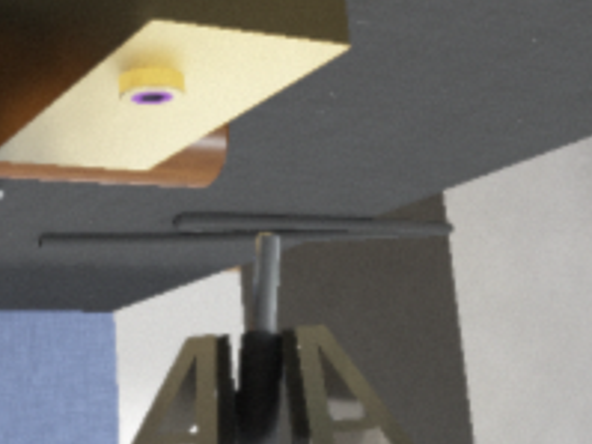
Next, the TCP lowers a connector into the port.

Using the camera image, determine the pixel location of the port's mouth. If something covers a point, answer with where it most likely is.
[152, 97]
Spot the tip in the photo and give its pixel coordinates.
[268, 236]
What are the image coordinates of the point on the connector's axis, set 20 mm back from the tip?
[261, 350]
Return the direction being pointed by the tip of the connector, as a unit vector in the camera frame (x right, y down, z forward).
[0.06, -0.88, 0.48]
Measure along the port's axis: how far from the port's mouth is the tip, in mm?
28.4 mm
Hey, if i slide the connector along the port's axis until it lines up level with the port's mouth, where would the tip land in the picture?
[255, 75]
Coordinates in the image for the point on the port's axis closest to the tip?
[161, 253]
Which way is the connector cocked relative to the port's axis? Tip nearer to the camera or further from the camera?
further
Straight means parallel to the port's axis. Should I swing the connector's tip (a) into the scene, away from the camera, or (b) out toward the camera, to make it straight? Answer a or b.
b
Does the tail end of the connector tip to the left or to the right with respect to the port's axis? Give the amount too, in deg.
8° left
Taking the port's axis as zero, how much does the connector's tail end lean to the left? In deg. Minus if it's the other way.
8
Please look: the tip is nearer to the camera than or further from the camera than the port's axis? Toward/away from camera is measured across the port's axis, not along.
nearer
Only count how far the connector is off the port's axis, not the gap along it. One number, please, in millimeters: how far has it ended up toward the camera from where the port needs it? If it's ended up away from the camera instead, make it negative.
+8.2 mm
